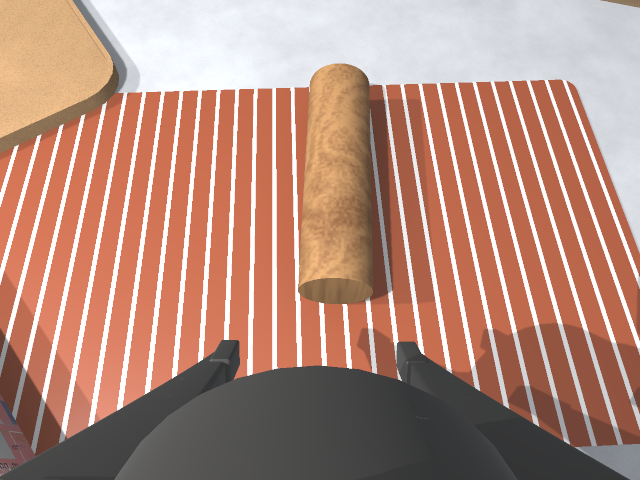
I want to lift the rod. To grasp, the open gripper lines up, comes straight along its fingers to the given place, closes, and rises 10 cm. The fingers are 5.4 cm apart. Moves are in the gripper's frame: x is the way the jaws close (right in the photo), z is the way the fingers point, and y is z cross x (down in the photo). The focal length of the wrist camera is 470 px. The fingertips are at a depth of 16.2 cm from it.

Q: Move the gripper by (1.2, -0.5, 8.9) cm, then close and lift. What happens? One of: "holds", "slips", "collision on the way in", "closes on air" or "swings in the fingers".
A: slips
